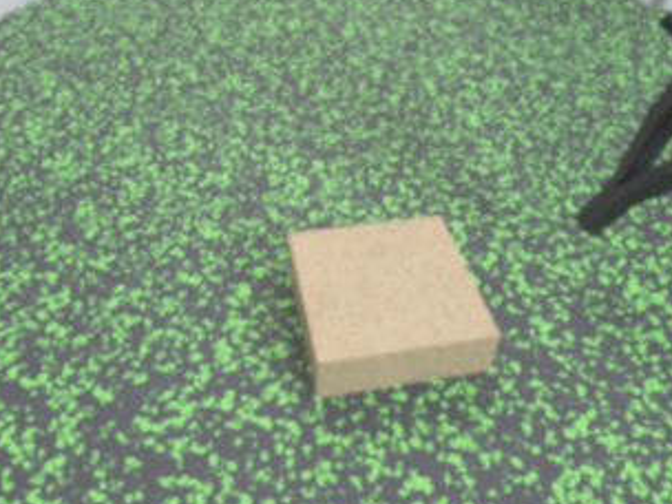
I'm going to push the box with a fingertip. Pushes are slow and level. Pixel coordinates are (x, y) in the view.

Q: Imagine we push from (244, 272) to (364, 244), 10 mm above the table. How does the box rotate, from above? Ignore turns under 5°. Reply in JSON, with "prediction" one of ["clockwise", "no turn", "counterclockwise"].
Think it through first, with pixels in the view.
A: In the view, it goes mostly right.
The center of mass is at (384, 298). Projected to the push's height, it's at (383, 302).
The push's line passes above the center of mass.
Pushing right, above the center of mass, turns it clockwise.
Answer: {"prediction": "clockwise"}
